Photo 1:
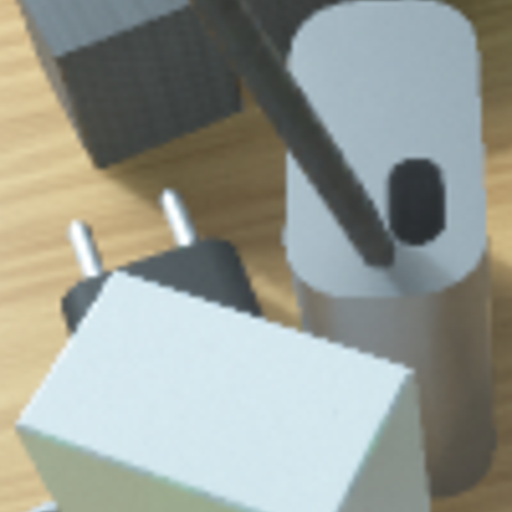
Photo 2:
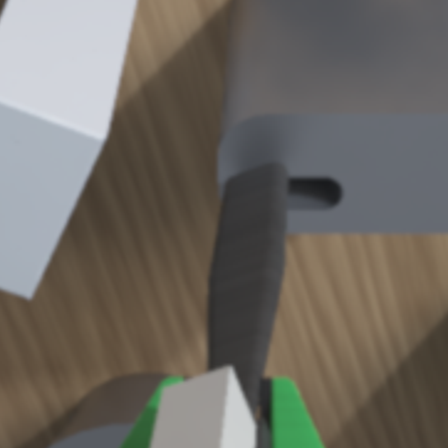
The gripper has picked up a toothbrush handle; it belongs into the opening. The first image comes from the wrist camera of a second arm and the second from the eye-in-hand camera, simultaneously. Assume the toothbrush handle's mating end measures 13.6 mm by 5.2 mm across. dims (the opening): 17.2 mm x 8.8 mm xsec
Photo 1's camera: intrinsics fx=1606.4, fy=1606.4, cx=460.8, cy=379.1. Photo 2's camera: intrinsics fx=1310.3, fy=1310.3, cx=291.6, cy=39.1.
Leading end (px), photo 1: (379, 248)
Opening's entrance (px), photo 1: (416, 200)
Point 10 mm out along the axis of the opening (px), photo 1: (411, 158)
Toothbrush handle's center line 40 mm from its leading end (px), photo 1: (266, 75)
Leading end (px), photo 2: (256, 174)
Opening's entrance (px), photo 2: (302, 193)
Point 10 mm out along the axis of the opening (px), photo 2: (302, 222)
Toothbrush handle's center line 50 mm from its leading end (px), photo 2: (247, 268)
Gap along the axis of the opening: 1.0 mm
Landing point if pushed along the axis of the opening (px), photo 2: (257, 171)
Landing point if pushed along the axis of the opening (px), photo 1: (380, 252)
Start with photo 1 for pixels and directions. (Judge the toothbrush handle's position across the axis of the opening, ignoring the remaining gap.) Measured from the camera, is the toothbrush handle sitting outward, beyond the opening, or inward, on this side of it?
Inward
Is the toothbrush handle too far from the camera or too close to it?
Too close to the camera, by 9.0 mm.
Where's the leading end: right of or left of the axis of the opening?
Left
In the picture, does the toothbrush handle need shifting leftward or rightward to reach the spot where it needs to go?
It needs shifting rightward.
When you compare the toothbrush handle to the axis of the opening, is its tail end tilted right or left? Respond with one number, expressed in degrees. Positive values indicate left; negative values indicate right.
17
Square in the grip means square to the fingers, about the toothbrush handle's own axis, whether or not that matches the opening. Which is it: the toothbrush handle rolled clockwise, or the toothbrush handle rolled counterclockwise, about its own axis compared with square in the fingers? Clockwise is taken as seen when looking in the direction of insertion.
Counterclockwise
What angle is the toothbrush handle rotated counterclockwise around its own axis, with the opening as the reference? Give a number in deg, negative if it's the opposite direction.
20
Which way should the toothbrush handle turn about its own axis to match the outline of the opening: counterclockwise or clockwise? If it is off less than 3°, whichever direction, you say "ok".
Clockwise
